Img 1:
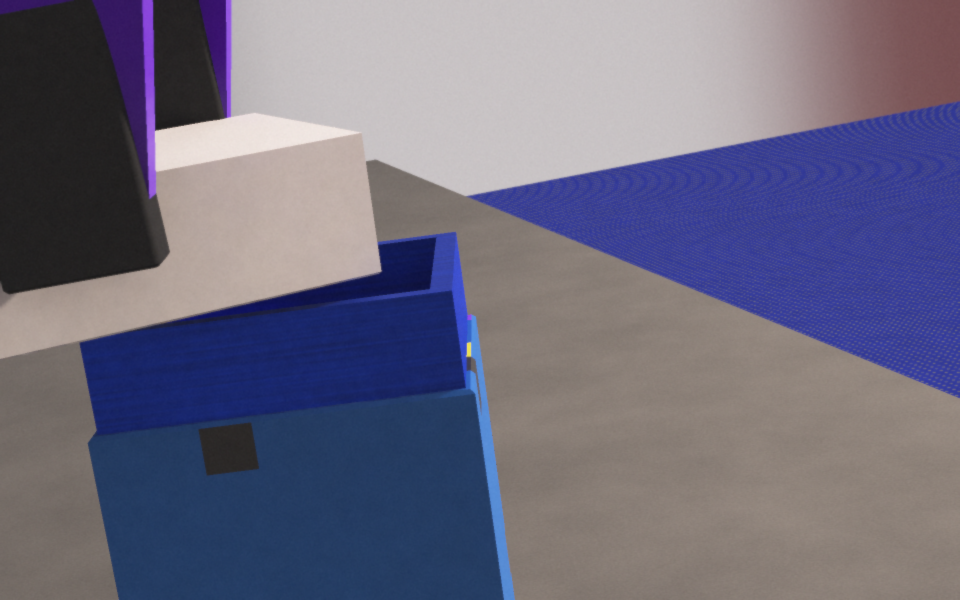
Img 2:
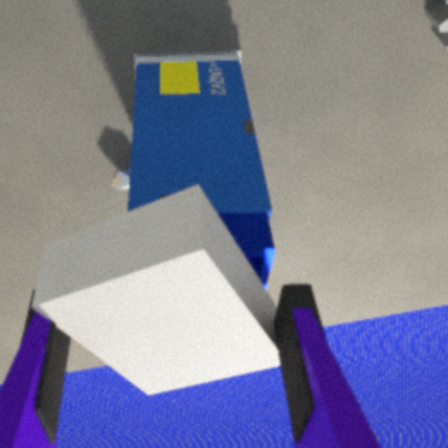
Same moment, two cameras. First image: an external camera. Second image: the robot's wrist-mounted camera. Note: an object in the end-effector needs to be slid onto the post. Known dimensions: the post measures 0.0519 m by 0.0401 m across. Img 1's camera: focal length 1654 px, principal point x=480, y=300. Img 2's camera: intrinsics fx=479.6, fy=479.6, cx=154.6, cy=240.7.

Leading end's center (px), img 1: x=142, y=292
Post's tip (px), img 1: x=281, y=281
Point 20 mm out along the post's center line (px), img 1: x=259, y=148
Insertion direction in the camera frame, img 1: [0.13, 0.96, 0.24]
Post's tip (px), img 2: x=199, y=303
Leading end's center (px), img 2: x=169, y=276
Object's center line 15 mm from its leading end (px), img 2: x=169, y=321
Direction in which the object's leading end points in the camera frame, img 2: [0.01, -0.75, 0.66]
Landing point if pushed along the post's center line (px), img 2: x=168, y=267
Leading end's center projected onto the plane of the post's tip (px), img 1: x=146, y=312

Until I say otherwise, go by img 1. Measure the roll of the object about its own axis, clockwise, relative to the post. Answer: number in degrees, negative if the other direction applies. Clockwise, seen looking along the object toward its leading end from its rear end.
-27

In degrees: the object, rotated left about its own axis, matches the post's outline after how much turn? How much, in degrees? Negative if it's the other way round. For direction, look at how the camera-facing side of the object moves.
27

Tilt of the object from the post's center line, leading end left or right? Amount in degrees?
0°

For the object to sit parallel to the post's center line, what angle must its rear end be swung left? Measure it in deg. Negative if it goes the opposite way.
0

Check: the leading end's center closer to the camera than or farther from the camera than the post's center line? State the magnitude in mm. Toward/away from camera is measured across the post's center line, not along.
Closer, 6 mm

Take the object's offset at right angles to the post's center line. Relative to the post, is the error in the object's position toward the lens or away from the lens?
Toward the lens

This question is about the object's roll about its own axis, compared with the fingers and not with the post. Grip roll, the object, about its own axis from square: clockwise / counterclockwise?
Counterclockwise

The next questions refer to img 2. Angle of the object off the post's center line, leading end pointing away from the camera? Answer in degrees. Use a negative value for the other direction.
0
